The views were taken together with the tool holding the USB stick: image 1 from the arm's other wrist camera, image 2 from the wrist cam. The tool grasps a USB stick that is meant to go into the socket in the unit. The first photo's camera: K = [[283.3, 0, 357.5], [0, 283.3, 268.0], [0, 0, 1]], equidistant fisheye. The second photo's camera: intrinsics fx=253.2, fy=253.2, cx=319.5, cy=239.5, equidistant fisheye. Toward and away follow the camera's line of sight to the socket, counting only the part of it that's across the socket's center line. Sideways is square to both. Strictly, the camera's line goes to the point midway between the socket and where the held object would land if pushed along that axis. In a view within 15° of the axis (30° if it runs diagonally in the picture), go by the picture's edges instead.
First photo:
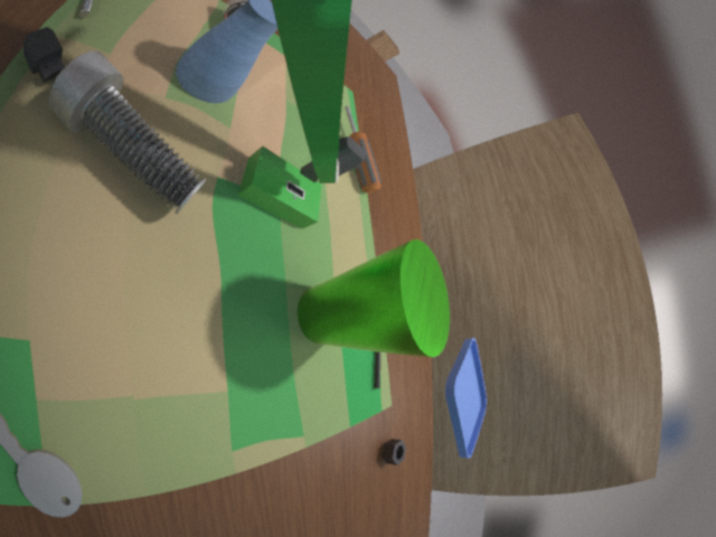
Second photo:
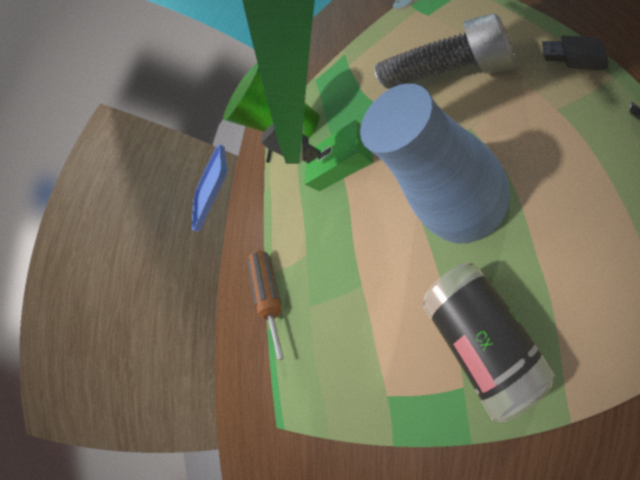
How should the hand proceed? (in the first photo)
Shift the USB stick 3.9 mm down in the image and 6.2 mm towards the camera. Then slide it straight in.
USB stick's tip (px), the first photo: (307, 175)
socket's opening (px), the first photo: (295, 190)
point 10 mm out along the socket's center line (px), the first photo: (307, 183)
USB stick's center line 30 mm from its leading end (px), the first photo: (347, 153)
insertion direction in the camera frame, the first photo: [-0.79, 0.21, 0.57]
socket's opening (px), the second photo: (324, 153)
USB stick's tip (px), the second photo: (314, 157)
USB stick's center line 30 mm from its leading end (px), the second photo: (276, 136)
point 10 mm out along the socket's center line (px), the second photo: (313, 146)
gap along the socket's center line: 7.8 mm
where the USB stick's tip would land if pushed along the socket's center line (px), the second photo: (323, 162)
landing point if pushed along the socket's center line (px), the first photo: (298, 181)
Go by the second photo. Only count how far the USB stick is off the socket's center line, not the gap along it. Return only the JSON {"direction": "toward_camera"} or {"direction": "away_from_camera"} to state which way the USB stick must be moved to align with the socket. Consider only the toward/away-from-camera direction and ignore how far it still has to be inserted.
{"direction": "away_from_camera"}
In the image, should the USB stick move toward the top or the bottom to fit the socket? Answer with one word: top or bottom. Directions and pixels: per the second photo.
top
